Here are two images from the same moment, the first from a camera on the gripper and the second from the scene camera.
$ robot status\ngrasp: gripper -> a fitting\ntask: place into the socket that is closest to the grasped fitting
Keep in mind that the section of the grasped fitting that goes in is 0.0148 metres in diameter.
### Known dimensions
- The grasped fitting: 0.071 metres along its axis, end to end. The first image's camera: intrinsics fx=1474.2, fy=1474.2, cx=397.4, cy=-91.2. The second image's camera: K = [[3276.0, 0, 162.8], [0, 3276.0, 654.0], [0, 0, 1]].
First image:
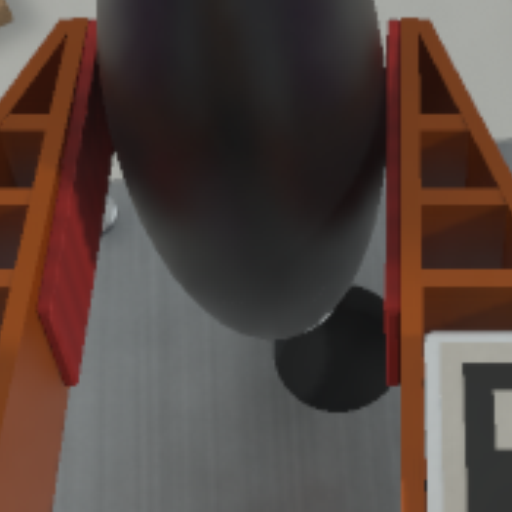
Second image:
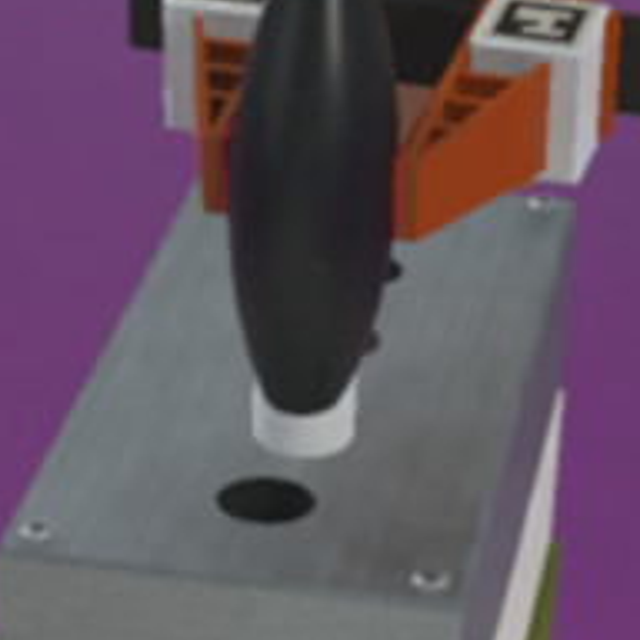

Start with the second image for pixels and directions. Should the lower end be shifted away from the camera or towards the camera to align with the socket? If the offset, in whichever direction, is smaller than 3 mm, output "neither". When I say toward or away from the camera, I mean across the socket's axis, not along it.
Away
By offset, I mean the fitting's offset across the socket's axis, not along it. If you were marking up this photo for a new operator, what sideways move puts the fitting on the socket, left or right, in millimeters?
Left, 5.1 mm
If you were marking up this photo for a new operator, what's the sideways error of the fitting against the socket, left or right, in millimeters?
Right, 5.1 mm
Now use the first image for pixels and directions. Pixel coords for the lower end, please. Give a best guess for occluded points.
[279, 274]
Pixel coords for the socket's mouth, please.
[339, 346]
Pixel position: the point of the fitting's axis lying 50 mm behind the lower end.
[237, 27]
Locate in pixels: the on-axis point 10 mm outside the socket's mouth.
[336, 313]
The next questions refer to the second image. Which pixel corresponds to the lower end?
[302, 434]
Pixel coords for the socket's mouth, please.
[266, 500]
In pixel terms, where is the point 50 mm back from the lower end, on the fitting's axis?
[316, 115]
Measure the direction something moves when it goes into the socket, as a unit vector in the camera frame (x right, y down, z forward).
[-0.02, 0.86, 0.51]
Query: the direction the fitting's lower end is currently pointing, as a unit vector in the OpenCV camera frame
[-0.02, 0.86, 0.51]
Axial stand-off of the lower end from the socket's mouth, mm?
13.6 mm
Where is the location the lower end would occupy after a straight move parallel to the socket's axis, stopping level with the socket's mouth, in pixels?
[299, 515]
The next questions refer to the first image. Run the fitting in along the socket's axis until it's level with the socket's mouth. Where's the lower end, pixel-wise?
[287, 321]
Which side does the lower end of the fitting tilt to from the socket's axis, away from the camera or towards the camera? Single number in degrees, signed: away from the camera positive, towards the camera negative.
0.0
